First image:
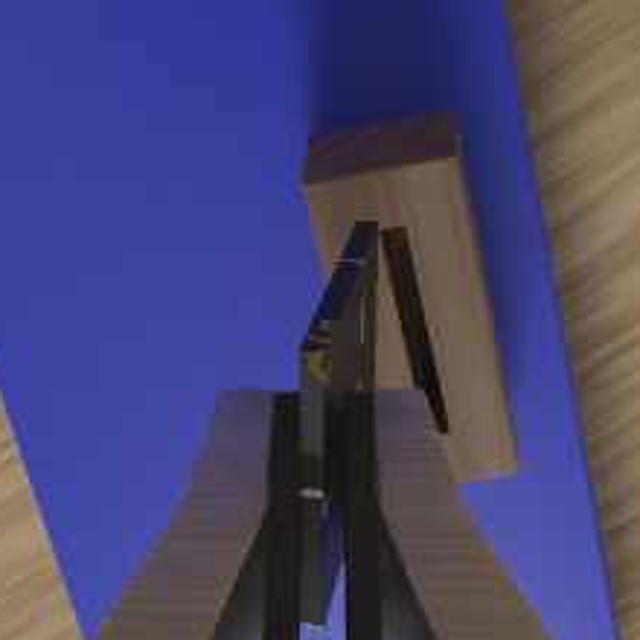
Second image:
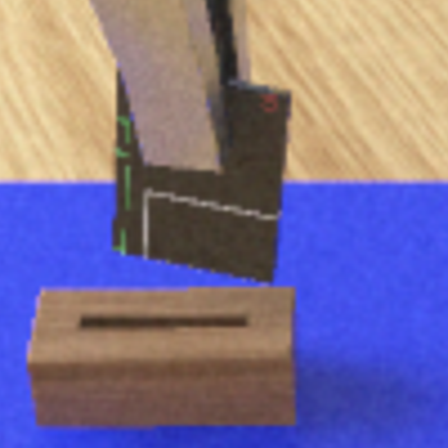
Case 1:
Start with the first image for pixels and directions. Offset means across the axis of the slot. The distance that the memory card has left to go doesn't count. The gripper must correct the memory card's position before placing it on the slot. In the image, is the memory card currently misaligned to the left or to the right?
To the left
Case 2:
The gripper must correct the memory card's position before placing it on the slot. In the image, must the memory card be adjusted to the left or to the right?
To the right
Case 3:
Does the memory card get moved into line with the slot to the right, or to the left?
right
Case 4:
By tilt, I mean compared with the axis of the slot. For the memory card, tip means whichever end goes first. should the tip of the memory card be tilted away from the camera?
no
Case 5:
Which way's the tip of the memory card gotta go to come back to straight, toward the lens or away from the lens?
Toward
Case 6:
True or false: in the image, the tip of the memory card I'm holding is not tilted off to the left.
True
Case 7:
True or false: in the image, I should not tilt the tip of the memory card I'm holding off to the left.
False
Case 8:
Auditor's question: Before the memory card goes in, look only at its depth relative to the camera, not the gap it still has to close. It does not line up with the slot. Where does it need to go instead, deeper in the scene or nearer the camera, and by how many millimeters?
Deeper in the scene, 3.5 mm
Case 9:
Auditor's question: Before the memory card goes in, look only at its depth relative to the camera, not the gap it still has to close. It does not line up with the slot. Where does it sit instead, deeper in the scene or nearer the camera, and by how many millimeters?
Nearer the camera, 3.5 mm
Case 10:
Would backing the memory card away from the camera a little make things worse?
No
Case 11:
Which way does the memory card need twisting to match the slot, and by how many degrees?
Counterclockwise, 13°
